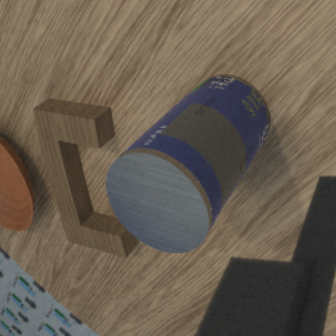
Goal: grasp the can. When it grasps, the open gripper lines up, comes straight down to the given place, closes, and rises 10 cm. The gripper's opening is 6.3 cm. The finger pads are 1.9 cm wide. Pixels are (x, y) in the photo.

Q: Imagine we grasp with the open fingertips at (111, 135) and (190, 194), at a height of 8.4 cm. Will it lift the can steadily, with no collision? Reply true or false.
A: false
